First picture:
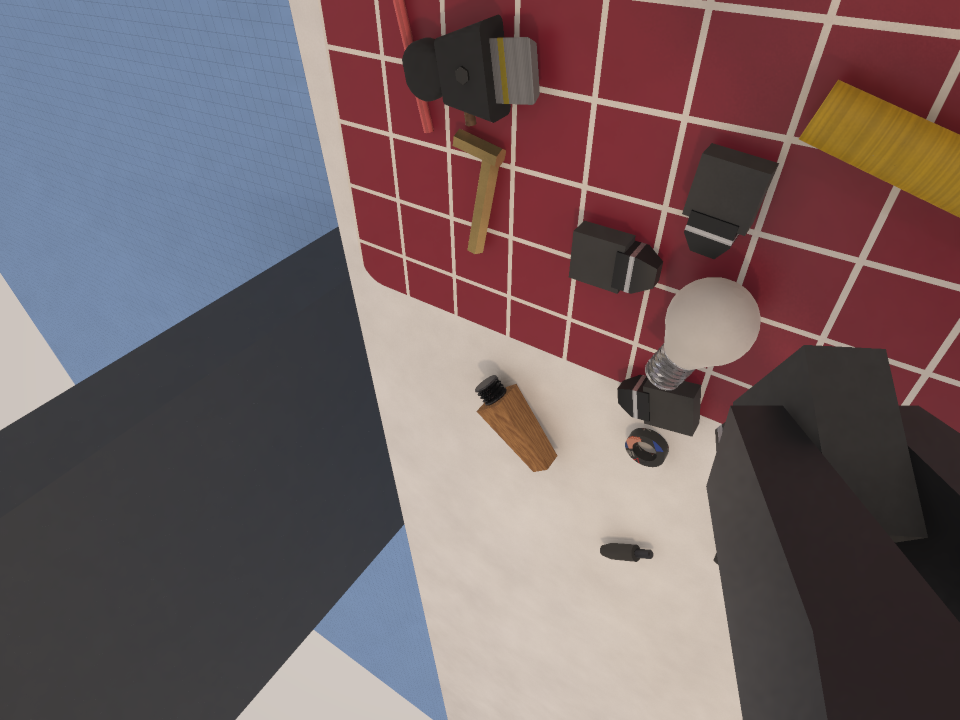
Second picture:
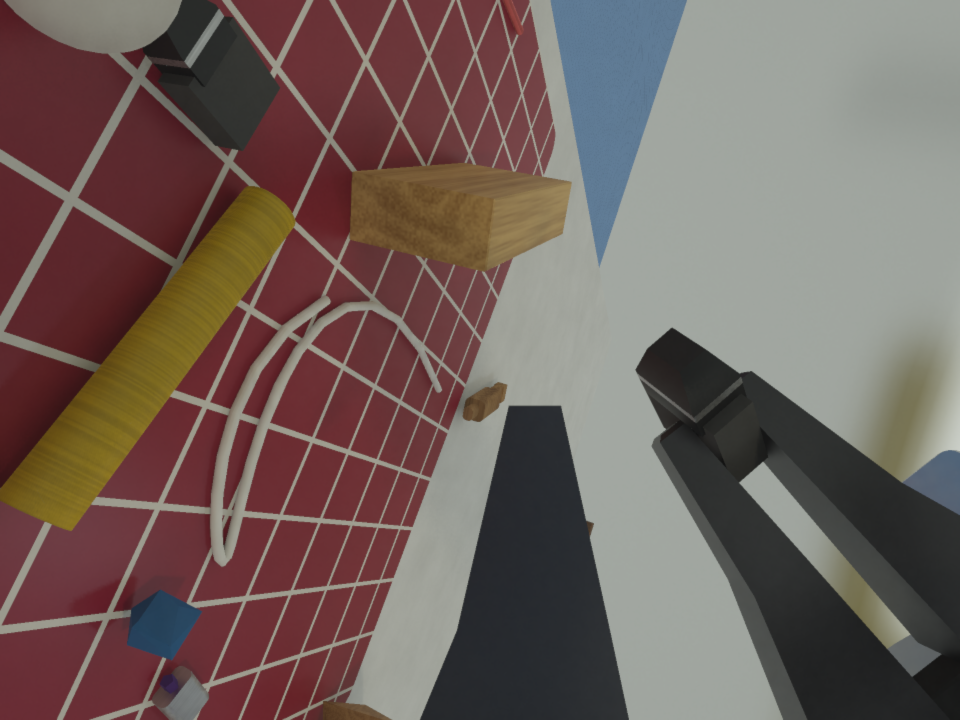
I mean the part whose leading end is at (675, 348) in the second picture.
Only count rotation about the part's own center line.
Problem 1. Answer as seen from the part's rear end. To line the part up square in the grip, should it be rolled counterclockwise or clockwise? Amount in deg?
3.3° counterclockwise
